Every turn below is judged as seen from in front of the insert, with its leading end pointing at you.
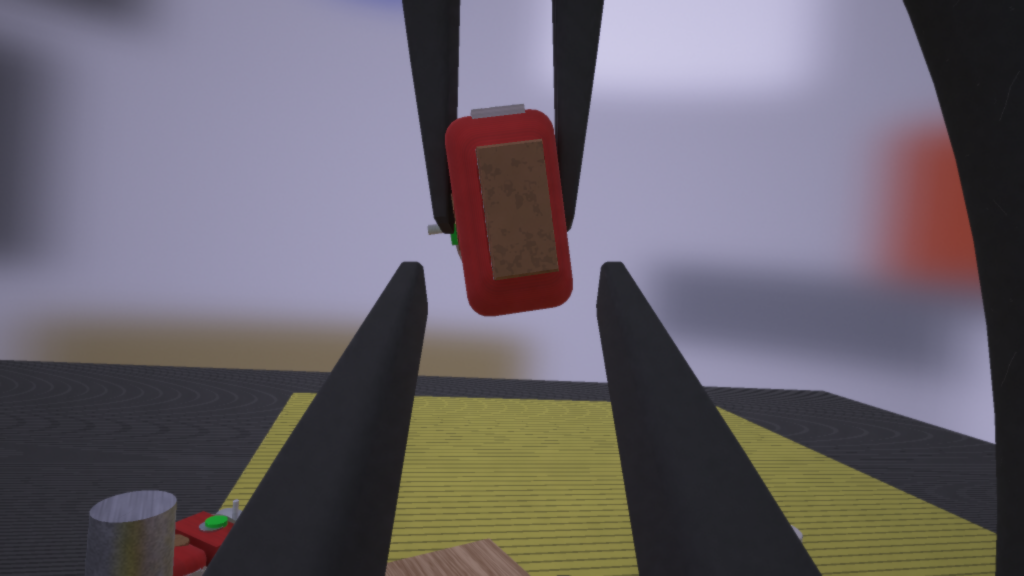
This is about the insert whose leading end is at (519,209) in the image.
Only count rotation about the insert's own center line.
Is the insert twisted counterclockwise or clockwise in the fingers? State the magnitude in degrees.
7 degrees counterclockwise
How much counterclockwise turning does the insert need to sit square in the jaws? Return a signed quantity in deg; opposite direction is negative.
-7
